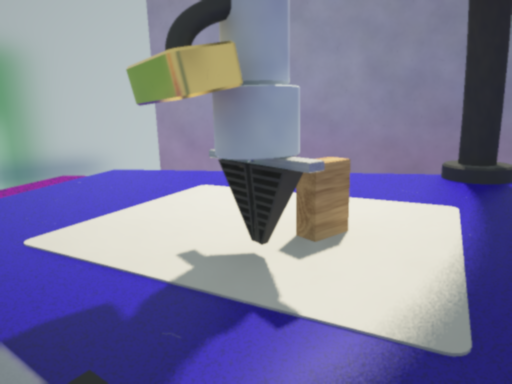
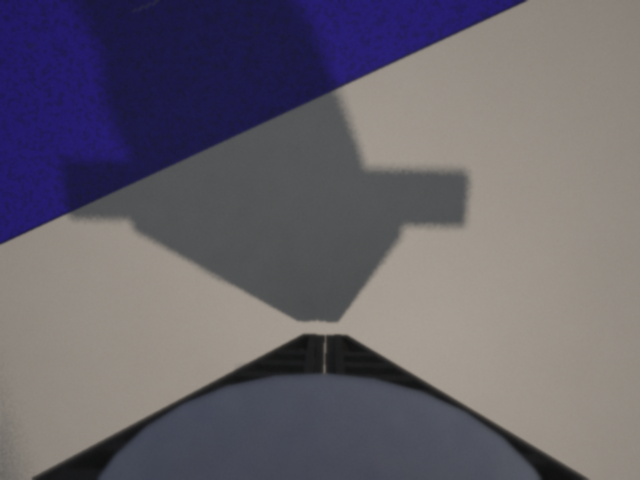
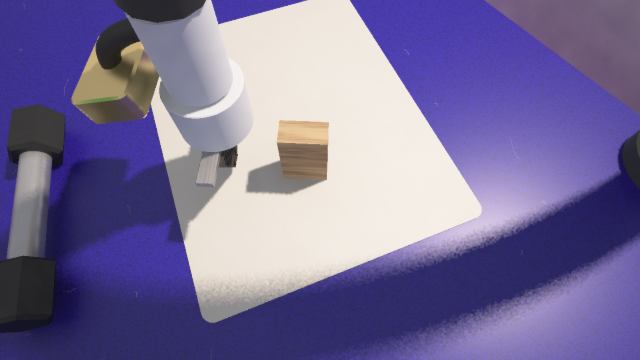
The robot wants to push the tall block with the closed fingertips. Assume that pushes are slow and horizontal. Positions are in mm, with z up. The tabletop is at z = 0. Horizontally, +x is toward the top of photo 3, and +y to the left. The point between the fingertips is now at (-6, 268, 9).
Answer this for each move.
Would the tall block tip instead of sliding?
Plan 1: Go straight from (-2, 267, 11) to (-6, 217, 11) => No.
